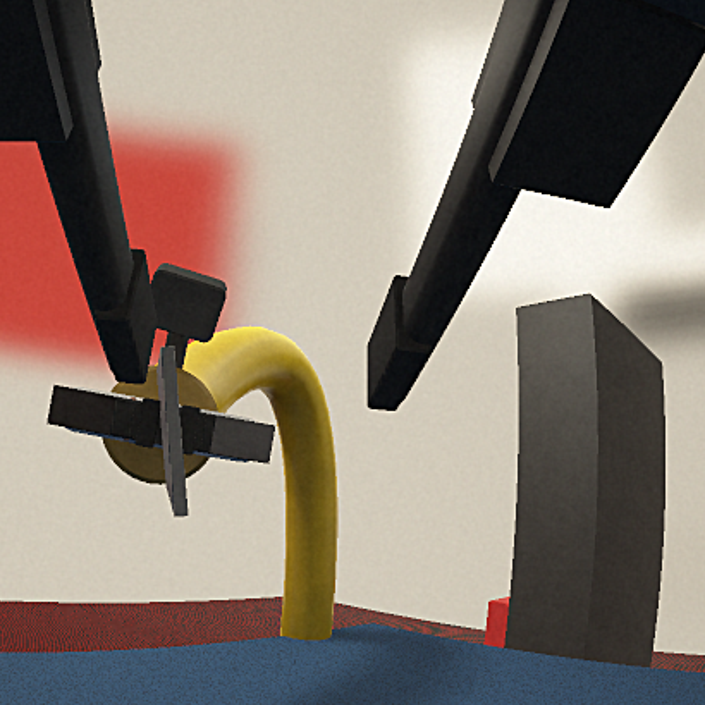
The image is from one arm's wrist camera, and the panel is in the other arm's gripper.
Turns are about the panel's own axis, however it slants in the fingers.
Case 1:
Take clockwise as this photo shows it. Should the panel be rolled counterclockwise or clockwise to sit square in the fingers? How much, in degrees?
clockwise, 15 degrees
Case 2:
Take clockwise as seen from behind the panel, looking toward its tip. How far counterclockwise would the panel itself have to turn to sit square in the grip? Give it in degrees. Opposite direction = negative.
15
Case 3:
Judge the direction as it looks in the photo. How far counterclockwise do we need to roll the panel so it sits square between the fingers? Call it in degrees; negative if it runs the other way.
-15
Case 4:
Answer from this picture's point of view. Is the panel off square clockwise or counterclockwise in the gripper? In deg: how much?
counterclockwise, 15 degrees
